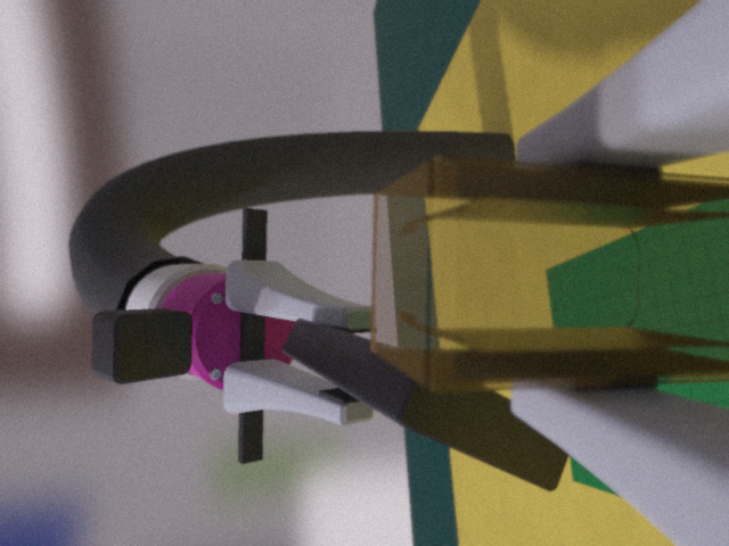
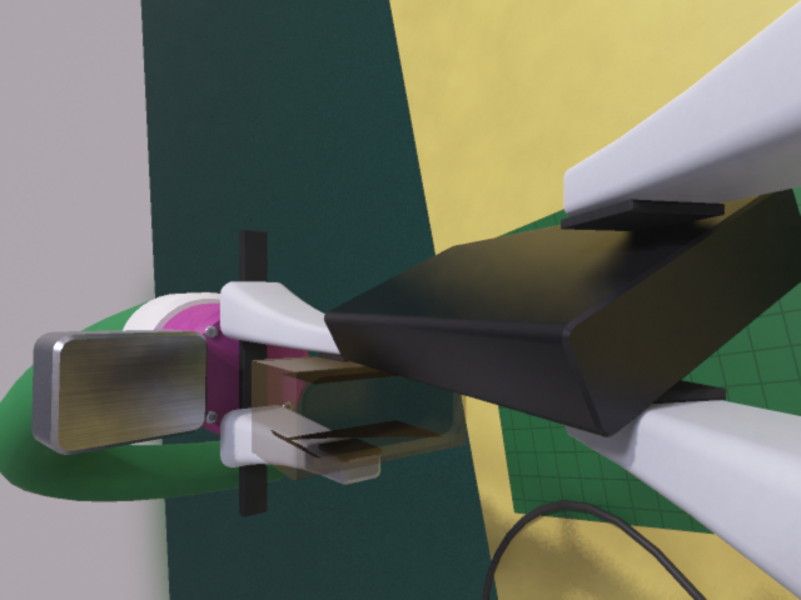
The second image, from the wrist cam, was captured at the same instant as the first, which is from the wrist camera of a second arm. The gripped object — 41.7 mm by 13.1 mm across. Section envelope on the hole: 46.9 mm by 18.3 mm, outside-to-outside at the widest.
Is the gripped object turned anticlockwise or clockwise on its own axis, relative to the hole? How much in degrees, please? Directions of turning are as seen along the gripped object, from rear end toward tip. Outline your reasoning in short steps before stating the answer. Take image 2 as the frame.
Across its tip, its midline runs from [393, 278] to [412, 321]
Matched to the hole, that would run from [403, 276] to [403, 324]
So it's rolled about 26° anticlockwise
=> 26 degrees anticlockwise
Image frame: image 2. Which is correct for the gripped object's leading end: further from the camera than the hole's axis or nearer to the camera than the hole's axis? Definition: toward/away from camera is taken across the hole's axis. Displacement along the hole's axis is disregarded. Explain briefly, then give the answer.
Image 2: tip at [403, 300], hole at [390, 412]
Image 1: tip at [495, 429], hole at [518, 275]
Let g be the gap along the axis, d the offset away from image 2's camera, and s the offset downward in image 2
s ≈ -29.0 mm
In image 2 it looks -5.1 mm out along the axis: 0.59 g + 0.8 d + 0.14 s = -5.1
In image 1 it looks 3.6 mm out along the axis: 0.51 g - 0.84 d + 0.16 s = 3.6
Solving: g = 6.3 mm, d = -6.0 mm
=> nearer
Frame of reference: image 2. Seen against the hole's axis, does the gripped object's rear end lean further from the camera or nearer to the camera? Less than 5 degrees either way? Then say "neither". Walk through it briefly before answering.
Tip at [403, 300]
50 mm back along its center line: [528, 298]
If it were straight, that would be at [567, 300]
The difference has a component of 35.4 px nearer to the camera
At about 3.88 px/mm, that's 35.4 / 3.88 = 9.1 mm
Its rear end leans asin(9.1 / 50) = 10° that way, so its tip points further from the camera
=> nearer
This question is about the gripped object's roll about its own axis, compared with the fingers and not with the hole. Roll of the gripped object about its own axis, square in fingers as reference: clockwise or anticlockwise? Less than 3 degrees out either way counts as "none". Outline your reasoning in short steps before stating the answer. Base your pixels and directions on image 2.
Across its tip, its midline runs from [393, 278] to [412, 321]
Square in the fingers, that would run from [403, 276] to [403, 324]
So it's rolled about 26° anticlockwise
=> anticlockwise
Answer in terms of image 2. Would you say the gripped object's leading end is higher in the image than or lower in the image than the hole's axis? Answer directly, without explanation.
higher
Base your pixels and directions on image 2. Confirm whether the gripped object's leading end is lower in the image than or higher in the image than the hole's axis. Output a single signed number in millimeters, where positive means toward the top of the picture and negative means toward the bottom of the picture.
29.0
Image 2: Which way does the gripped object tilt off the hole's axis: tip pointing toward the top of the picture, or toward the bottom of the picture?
up
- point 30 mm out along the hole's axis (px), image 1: [451, 274]
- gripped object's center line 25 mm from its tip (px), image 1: [427, 398]
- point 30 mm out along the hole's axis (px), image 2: [468, 436]
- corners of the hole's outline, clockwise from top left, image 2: [309, 386], [457, 370], [457, 434], [309, 462]
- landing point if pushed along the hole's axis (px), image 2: [389, 300]
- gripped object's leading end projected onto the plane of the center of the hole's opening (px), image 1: [513, 441]
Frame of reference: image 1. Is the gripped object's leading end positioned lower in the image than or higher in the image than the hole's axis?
lower
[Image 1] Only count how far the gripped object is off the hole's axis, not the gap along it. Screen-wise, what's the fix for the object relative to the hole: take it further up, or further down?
Take it further up on the screen.
